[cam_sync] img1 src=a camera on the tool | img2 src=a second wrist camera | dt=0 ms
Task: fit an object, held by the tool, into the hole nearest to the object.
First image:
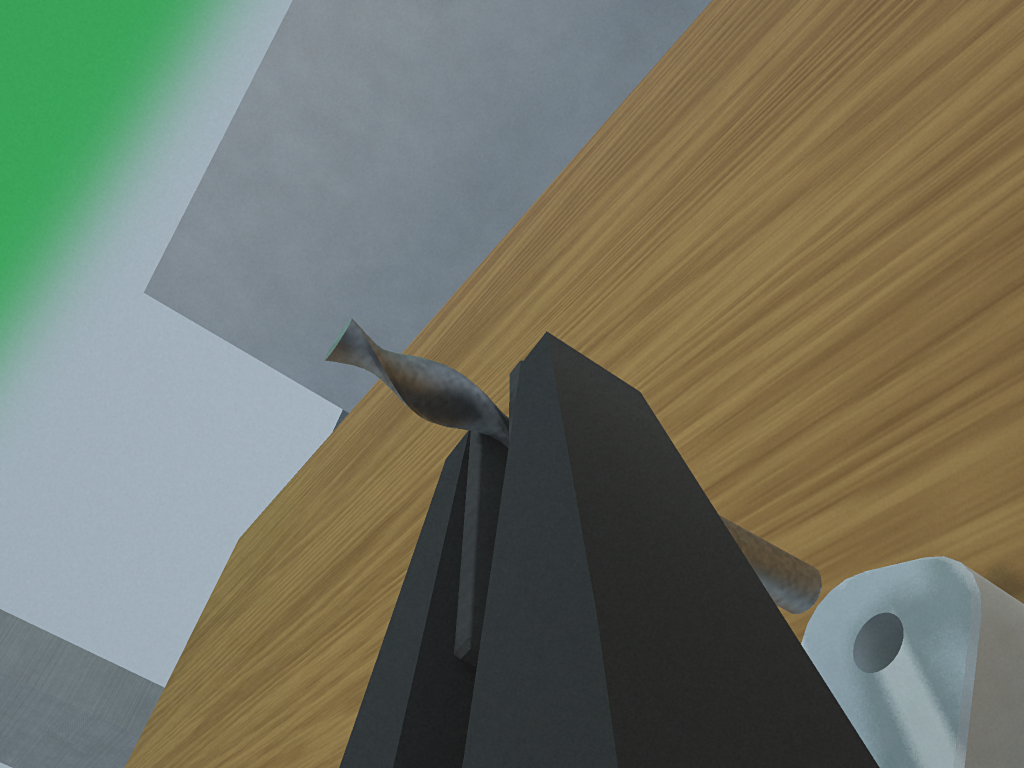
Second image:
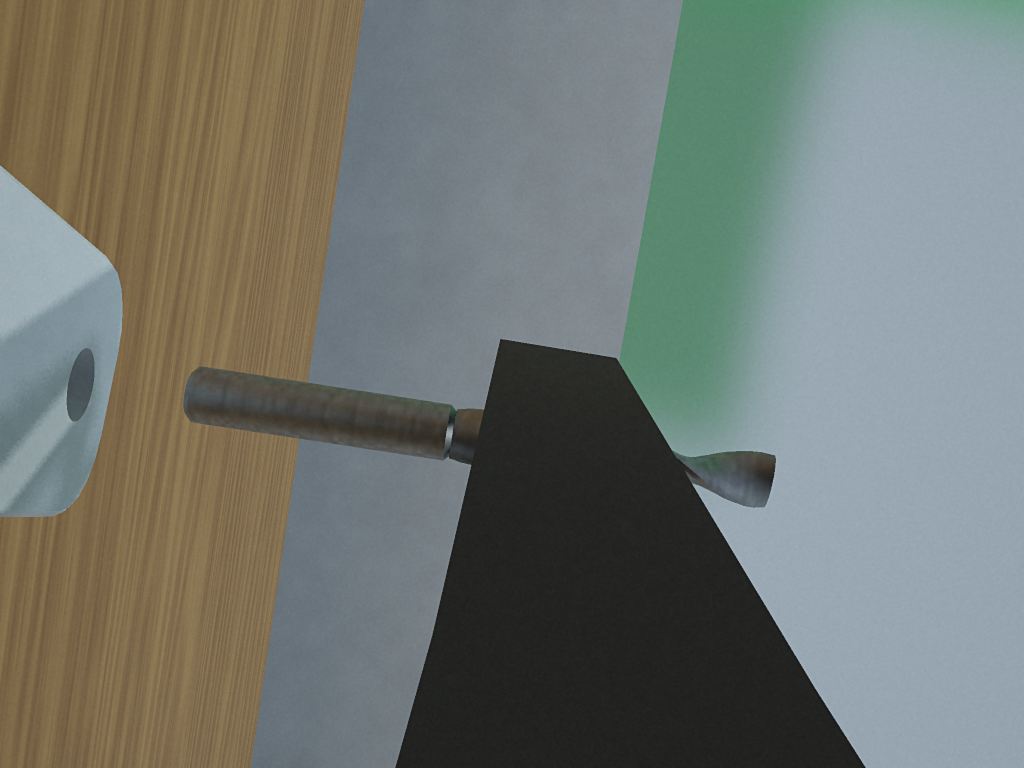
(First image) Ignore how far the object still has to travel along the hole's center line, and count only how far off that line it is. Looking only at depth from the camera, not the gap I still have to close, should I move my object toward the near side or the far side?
Toward the near side.
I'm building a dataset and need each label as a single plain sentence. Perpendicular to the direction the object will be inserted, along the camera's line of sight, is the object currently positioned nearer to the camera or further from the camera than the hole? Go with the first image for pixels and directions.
It is positioned further from the camera.
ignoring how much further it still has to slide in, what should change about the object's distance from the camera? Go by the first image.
make it closer
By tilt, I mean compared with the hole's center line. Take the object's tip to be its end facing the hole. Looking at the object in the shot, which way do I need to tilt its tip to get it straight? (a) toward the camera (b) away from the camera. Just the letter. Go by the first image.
a
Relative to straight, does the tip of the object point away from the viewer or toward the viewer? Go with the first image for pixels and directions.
away
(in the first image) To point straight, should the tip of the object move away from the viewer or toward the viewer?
toward
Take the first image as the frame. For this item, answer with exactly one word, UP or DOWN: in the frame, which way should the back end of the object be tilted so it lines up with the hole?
UP
